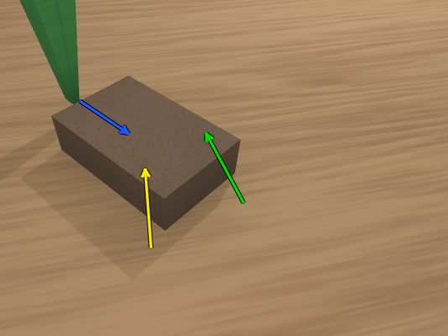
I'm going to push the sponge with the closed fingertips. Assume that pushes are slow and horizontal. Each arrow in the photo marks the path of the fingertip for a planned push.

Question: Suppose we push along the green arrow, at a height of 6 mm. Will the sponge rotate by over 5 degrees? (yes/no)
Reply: yes
